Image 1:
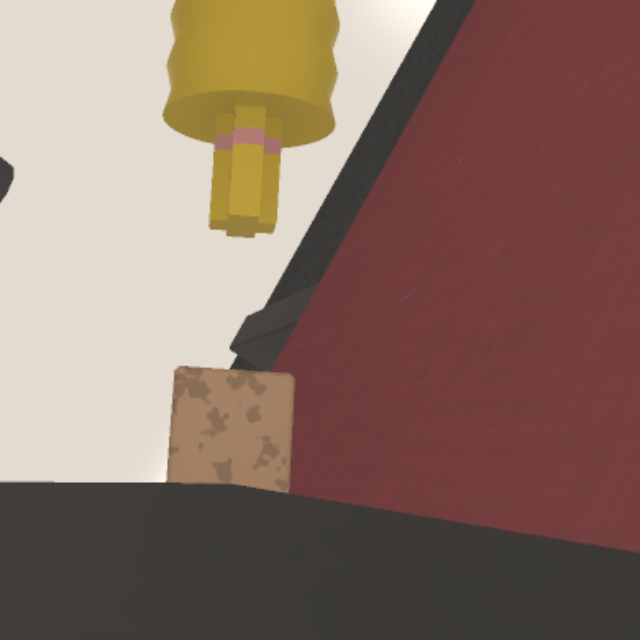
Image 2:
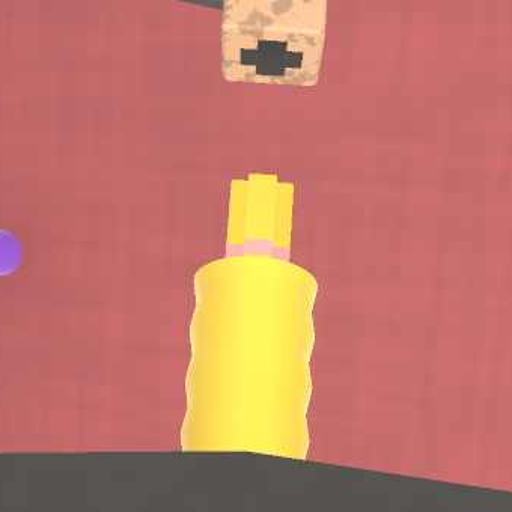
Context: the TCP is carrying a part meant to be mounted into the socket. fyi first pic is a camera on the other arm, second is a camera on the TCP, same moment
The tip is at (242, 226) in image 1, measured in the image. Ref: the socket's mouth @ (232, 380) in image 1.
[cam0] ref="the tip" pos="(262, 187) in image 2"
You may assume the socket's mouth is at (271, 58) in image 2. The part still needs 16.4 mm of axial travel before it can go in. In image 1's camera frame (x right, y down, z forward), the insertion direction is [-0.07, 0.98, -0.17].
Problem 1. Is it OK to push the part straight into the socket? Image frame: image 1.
Yes. It's lined up and straight, so slide it straight in.
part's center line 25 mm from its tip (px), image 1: (256, 8)
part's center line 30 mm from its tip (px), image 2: (244, 449)
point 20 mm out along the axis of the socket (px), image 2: (260, 216)
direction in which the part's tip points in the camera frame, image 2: [0.07, -0.97, 0.24]
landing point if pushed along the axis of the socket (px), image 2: (271, 58)
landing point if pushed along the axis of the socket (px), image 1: (232, 380)
